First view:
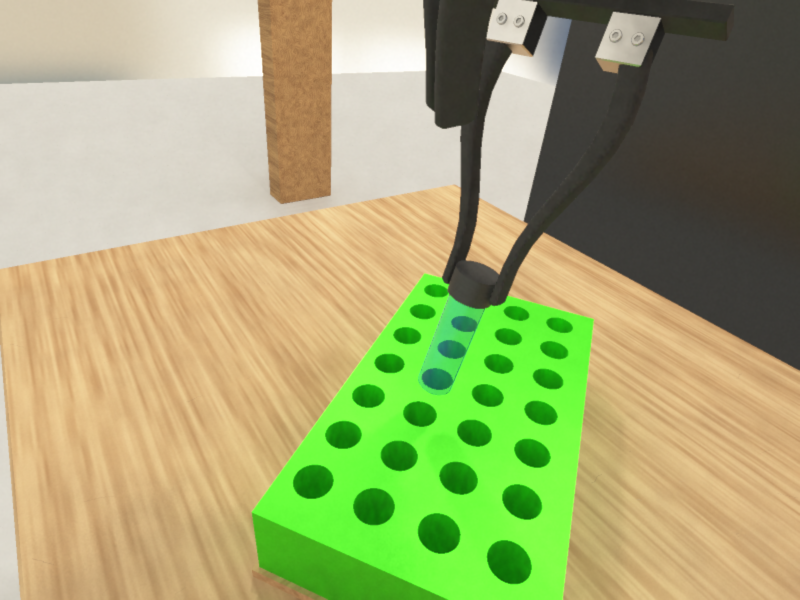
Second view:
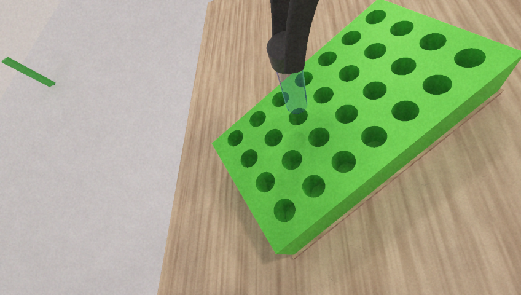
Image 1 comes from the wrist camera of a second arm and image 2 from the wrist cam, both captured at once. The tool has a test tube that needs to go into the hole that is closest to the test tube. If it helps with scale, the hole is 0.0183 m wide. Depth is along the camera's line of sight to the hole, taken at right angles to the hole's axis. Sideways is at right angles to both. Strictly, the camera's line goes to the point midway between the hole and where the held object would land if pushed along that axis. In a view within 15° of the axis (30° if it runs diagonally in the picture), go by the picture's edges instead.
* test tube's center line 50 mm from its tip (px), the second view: (288, 64)
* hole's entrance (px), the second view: (298, 116)
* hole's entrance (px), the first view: (419, 413)
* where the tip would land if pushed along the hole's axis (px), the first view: (429, 412)
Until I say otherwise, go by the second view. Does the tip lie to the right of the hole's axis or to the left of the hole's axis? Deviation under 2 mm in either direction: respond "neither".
right
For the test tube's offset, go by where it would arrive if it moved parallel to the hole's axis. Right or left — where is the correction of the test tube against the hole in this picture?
Left
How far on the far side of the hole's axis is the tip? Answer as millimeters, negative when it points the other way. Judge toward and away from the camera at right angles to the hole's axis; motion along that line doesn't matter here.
-3.5
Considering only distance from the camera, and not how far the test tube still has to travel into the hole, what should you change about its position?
Move it farther from the camera
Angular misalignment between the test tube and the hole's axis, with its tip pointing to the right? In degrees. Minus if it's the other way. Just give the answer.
-9
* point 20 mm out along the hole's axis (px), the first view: (424, 386)
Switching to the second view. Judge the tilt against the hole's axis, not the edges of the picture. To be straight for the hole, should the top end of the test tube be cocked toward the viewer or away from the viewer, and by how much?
Away from the viewer, 7°
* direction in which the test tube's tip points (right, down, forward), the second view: [0.23, 0.37, 0.90]
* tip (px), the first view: (434, 384)
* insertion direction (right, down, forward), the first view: [-0.08, 0.83, 0.55]
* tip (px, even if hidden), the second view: (296, 105)
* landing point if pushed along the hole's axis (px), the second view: (303, 117)
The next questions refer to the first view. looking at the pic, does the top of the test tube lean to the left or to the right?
right
